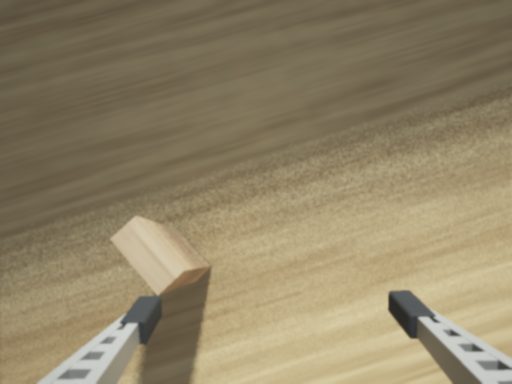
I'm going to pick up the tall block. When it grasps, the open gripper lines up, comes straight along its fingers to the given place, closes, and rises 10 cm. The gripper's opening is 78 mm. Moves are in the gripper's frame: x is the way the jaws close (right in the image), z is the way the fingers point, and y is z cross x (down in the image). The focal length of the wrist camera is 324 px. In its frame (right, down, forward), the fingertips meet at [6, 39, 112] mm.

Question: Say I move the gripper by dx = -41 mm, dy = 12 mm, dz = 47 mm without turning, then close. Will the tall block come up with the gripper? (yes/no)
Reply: no

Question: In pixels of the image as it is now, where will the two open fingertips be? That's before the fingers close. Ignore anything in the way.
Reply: [109, 283] and [266, 280]
